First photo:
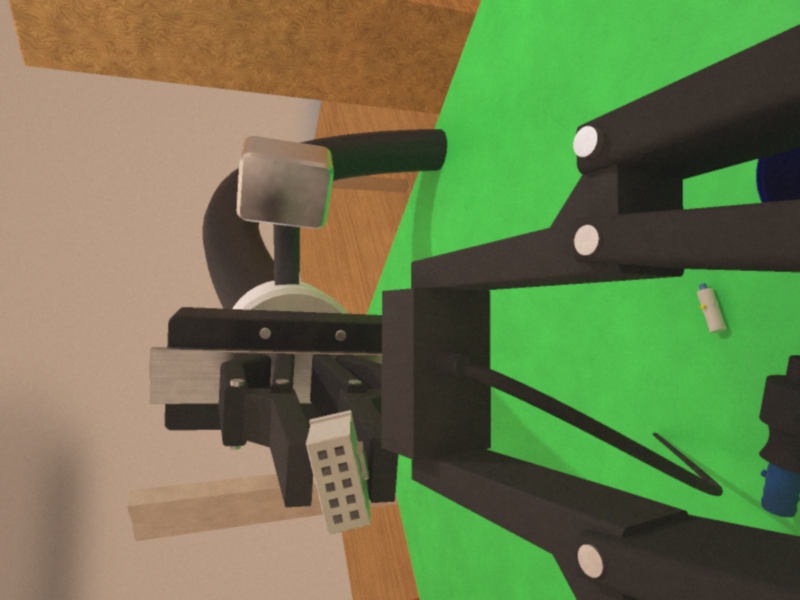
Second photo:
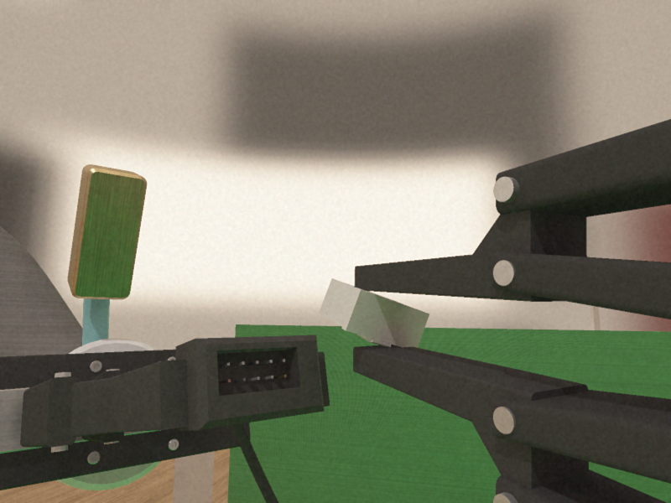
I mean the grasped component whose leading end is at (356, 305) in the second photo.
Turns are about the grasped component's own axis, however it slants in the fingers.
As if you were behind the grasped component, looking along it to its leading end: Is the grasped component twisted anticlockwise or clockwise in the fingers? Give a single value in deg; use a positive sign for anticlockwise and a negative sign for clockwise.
-16

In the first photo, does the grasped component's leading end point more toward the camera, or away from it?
toward

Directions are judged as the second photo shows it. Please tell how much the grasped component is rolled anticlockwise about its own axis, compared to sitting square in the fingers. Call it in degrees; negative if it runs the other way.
-16
